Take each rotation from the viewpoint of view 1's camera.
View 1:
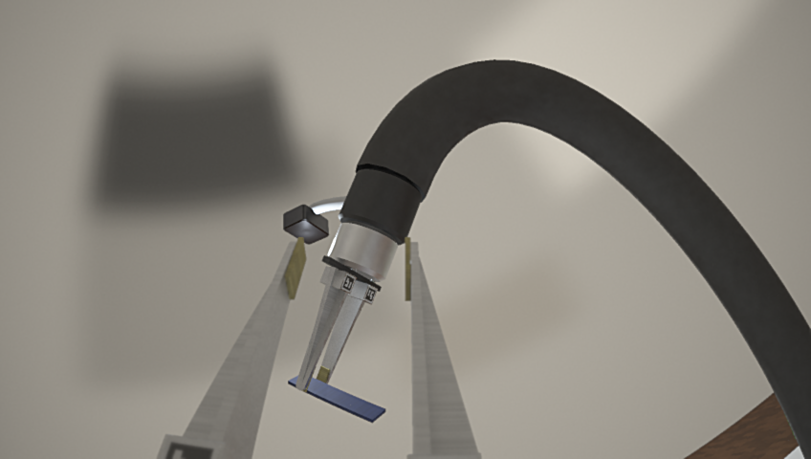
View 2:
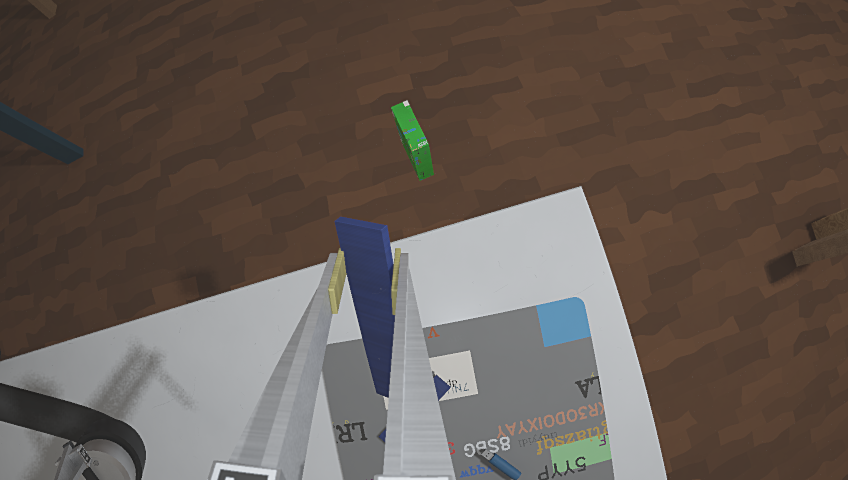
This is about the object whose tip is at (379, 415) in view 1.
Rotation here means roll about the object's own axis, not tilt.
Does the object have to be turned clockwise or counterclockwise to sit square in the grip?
Clockwise
